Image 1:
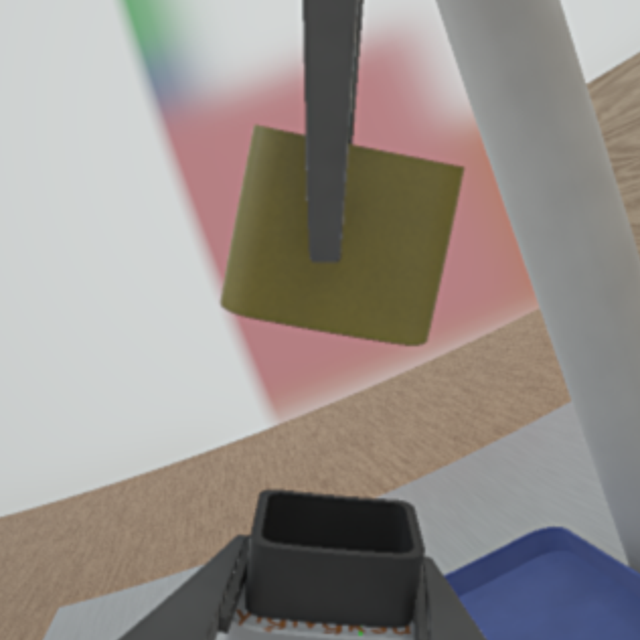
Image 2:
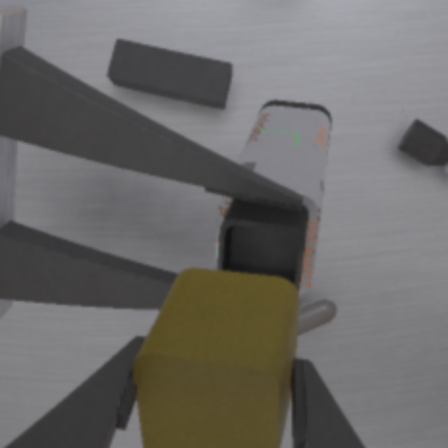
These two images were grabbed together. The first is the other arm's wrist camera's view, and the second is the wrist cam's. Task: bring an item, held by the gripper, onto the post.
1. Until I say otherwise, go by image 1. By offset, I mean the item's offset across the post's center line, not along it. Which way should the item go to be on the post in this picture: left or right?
right

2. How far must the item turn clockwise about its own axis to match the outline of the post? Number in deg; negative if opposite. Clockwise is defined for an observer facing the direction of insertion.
4

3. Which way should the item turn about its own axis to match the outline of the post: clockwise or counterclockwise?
Clockwise

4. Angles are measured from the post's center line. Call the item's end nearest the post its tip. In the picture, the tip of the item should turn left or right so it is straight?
right

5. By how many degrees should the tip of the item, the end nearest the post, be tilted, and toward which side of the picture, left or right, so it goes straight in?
5° to the right

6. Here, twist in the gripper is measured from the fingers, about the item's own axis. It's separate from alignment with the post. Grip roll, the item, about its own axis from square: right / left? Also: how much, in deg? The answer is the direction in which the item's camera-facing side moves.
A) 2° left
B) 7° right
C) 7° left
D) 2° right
B

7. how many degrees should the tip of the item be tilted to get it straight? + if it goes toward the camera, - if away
+2°

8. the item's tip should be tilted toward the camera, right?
yes
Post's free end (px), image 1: [337, 522]
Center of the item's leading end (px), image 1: [322, 311]
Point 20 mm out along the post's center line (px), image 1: [349, 427]
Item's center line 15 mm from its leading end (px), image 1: [338, 228]
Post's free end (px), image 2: [258, 270]
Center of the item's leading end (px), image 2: [236, 331]
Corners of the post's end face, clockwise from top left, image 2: [220, 217], [306, 228], [295, 319], [213, 307]
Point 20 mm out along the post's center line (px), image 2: [248, 307]
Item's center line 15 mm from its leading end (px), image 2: [222, 374]
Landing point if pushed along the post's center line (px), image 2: [260, 249]
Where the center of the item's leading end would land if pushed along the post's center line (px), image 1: [299, 518]

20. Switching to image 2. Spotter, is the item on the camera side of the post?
Yes

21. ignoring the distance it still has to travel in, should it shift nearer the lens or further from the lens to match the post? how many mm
further from the lens, 7.0 mm
